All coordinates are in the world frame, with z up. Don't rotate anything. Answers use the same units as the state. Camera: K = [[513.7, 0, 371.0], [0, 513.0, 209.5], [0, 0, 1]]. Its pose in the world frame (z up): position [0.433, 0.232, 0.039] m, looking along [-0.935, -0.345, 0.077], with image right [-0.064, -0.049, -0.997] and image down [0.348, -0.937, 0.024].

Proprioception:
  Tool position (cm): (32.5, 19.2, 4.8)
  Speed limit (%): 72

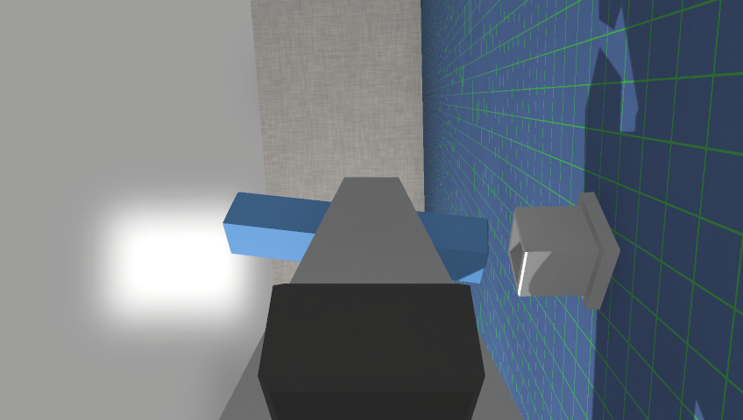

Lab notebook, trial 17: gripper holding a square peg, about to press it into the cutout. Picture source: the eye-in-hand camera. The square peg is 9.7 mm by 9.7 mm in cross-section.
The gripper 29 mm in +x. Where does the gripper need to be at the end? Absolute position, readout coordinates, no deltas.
(35.4, 19.2, 4.8)

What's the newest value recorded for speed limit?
72%

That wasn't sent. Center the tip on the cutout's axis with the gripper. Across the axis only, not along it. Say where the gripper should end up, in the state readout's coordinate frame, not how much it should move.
(32.1, 19.0, 4.8)
